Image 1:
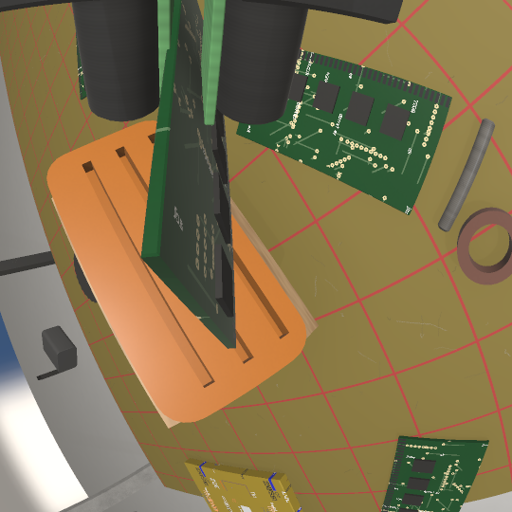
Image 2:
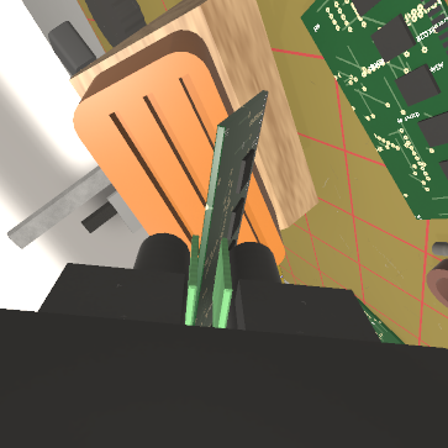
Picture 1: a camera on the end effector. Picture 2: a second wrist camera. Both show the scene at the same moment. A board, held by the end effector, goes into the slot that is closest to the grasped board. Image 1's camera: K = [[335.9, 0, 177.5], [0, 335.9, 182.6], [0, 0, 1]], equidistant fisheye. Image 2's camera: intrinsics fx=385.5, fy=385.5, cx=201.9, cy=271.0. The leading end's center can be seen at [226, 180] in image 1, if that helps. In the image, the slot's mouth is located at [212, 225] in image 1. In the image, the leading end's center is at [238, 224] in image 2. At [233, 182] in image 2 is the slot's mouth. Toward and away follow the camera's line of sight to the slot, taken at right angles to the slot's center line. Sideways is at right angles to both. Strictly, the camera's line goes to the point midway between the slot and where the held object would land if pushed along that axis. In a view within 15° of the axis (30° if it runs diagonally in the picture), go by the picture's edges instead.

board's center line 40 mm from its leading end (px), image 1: [179, 37]
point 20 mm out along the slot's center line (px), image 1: [222, 196]
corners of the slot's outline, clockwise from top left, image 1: [147, 136], [155, 132], [289, 332], [280, 339]
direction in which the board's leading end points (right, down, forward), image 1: [0.29, 0.60, 0.75]
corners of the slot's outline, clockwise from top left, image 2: [178, 78], [188, 73], [272, 255], [264, 257]
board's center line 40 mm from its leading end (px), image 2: [199, 293]
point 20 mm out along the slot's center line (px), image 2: [237, 212]
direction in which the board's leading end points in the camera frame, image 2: [0.32, -0.52, 0.79]
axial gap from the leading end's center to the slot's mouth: 27.2 mm
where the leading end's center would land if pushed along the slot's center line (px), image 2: [233, 181]
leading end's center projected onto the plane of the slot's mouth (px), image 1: [211, 224]
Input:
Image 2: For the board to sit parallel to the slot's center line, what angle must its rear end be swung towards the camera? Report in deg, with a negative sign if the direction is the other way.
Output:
-13
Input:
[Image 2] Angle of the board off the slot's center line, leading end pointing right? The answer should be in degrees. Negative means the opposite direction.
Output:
17
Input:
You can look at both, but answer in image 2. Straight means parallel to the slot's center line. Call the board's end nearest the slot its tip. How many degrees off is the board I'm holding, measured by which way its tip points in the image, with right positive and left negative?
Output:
17°
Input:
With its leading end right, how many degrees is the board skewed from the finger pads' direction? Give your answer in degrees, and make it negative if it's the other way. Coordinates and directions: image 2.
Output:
17
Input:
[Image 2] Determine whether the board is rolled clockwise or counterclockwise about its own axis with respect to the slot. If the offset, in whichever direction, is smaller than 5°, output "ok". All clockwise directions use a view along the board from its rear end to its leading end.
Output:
clockwise
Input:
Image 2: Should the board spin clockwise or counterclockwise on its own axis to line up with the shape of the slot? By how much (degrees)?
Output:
counterclockwise, 31°
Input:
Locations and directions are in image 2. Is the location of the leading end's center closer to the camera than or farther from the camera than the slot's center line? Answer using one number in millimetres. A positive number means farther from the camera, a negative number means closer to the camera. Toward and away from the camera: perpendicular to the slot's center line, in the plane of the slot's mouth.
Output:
-0.5
